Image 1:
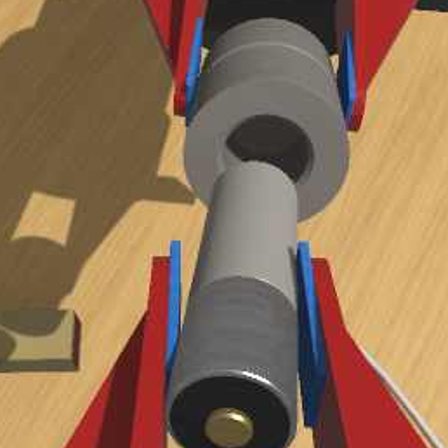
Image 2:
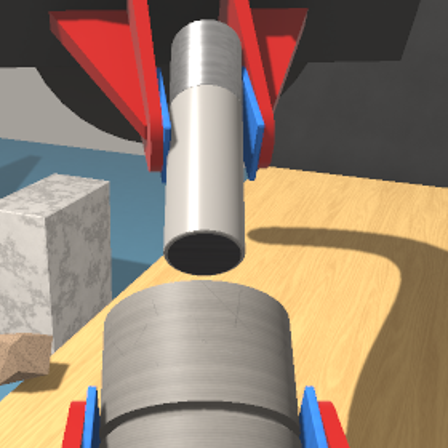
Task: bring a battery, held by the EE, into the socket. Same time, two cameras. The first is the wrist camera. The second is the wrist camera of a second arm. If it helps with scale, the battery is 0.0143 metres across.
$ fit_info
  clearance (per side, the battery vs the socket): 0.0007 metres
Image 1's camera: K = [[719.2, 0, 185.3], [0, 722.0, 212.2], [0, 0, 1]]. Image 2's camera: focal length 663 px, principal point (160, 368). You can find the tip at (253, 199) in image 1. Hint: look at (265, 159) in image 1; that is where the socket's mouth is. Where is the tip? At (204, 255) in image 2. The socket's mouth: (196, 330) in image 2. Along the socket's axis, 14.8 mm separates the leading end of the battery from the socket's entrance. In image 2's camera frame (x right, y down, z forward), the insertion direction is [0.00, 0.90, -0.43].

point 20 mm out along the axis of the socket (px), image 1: (264, 216)
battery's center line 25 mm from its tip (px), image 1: (244, 286)
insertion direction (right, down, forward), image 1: [0.10, -0.52, 0.85]
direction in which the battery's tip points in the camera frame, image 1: [0.13, -0.49, 0.86]
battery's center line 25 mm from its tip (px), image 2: (205, 144)
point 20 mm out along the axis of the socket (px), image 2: (193, 231)
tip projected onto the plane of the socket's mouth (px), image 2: (206, 330)
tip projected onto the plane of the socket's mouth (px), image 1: (255, 158)
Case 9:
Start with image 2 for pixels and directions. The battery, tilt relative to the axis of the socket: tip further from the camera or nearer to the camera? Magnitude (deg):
further, 1°
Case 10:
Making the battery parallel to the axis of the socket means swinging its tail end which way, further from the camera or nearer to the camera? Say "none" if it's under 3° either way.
none
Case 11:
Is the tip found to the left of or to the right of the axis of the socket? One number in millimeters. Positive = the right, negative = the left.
1.8
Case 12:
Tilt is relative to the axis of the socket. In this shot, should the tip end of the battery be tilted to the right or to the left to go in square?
It should be tilted to the right.
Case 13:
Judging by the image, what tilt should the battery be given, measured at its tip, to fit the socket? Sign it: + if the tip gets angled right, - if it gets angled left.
2°
